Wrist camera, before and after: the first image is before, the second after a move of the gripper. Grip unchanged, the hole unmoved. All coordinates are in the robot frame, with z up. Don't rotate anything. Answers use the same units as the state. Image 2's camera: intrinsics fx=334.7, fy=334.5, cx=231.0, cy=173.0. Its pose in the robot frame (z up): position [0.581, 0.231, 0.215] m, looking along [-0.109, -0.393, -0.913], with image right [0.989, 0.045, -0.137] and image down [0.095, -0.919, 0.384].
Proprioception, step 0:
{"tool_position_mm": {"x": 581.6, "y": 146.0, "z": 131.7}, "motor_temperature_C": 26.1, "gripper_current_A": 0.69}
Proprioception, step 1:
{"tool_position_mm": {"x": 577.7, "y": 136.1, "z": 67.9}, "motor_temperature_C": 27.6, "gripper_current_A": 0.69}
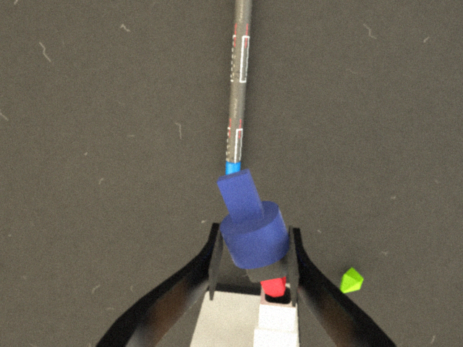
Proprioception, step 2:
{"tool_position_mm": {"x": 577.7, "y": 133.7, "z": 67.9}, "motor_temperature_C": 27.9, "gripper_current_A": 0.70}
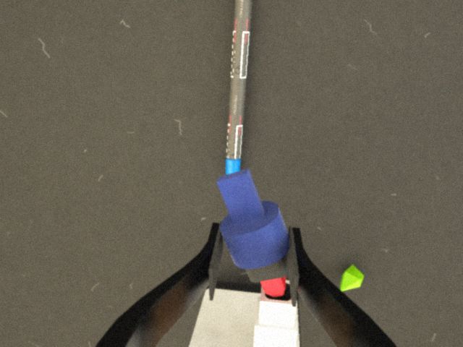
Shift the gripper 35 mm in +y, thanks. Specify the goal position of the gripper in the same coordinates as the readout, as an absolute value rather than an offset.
{"x": 577.7, "y": 168.7, "z": 67.9}
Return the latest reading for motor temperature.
27.9 C
